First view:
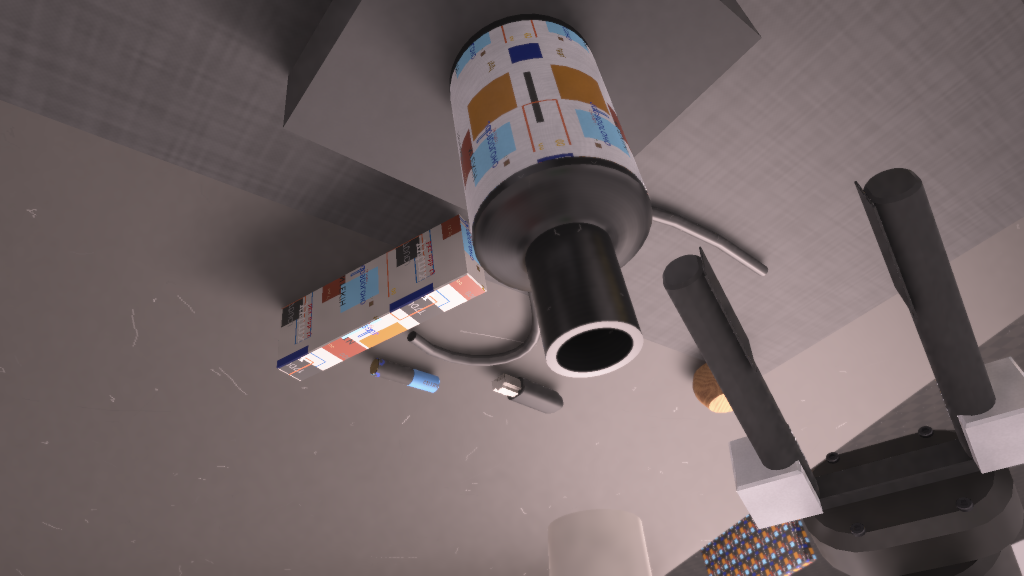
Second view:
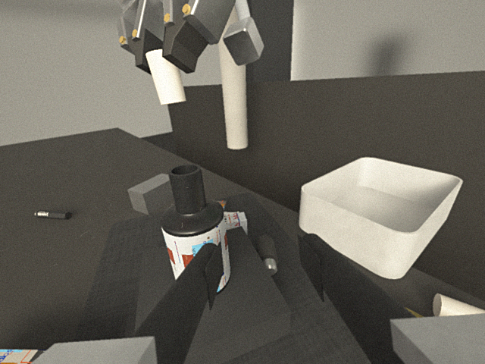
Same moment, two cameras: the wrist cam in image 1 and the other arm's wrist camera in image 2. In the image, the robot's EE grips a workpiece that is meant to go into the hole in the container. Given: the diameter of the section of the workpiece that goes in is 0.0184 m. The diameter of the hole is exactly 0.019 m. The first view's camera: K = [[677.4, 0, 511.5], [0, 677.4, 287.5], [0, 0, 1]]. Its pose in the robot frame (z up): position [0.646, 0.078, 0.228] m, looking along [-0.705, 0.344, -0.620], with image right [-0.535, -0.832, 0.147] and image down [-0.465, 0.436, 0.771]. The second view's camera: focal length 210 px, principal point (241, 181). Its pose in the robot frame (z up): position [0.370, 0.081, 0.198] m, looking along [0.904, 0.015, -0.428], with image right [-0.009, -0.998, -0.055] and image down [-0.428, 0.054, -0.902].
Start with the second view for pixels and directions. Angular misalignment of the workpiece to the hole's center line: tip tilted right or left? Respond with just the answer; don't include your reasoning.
right
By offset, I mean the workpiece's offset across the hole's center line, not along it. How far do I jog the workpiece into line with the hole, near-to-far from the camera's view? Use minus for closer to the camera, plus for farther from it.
-15.8 mm
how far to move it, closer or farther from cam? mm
closer, 15.8 mm
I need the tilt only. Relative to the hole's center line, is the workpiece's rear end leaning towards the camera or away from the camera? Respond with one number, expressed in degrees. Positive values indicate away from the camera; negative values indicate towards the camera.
4.7
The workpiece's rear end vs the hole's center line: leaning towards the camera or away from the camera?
away
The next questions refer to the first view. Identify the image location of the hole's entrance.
(594, 350)
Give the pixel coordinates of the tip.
(594, 526)
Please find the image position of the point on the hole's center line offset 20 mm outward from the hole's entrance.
(614, 425)
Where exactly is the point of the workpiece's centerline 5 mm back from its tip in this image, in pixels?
(597, 554)
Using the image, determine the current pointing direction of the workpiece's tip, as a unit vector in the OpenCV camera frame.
[-0.04, -0.78, 0.63]
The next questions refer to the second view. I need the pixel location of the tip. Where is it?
(173, 102)
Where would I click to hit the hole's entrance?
(184, 169)
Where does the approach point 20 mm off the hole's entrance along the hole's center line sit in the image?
(179, 142)
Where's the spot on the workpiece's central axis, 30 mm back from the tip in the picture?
(161, 54)
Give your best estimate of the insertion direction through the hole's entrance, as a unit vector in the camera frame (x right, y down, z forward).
[0.06, 0.90, 0.43]
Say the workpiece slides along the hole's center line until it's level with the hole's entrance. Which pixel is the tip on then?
(184, 162)
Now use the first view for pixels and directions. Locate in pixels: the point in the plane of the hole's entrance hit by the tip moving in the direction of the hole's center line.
(550, 330)
